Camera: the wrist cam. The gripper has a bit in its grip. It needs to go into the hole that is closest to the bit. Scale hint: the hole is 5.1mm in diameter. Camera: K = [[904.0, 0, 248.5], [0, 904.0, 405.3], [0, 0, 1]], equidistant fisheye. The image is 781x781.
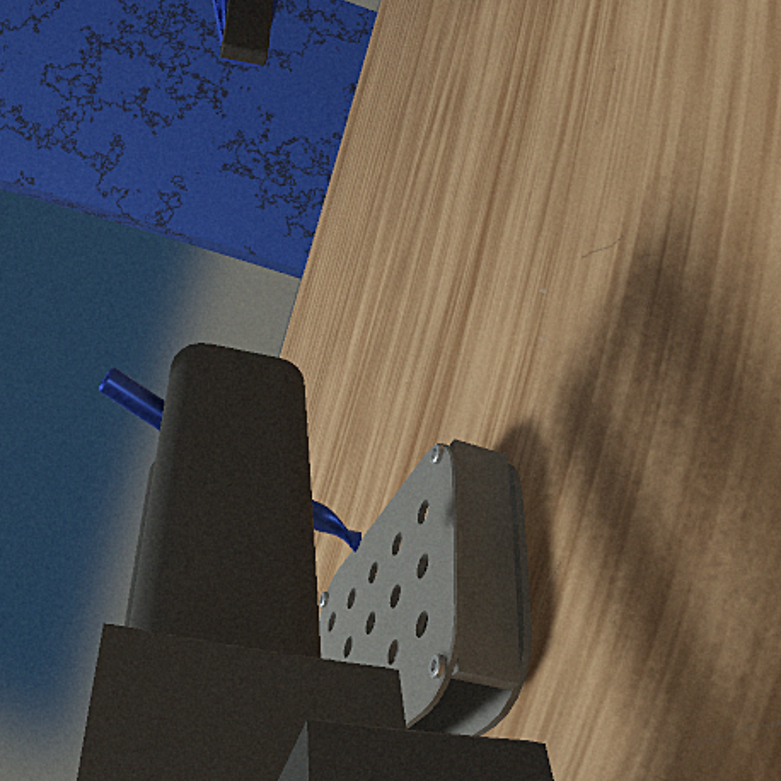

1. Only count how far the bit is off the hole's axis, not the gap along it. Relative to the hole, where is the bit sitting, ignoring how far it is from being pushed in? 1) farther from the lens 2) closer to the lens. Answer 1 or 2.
2

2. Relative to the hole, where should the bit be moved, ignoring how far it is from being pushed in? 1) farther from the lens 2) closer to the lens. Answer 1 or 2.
1

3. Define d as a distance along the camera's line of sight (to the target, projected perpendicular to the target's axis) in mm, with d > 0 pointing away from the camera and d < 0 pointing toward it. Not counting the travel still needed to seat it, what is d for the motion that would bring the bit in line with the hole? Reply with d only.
2

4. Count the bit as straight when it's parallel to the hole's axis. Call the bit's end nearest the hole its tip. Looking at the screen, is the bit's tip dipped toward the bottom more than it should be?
Yes

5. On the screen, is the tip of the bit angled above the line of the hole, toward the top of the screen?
No

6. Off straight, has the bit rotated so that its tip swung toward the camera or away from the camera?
Away from the camera

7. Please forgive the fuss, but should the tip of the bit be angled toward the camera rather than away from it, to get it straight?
Yes

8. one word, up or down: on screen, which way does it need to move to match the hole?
down

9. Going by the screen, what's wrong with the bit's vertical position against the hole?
It's high
